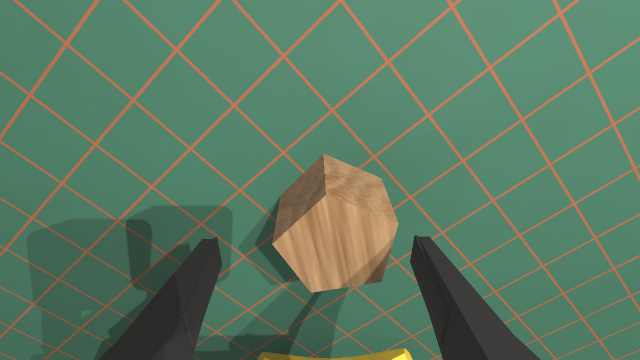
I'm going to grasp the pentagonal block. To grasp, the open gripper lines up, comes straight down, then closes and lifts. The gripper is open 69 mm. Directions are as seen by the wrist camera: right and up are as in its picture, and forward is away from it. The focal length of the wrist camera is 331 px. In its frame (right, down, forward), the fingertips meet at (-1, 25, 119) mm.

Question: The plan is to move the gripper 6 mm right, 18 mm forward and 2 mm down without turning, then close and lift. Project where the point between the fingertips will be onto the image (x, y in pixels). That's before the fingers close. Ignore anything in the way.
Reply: (331, 245)

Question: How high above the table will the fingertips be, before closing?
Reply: 29 mm

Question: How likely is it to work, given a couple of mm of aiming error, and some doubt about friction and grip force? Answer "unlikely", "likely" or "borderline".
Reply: likely
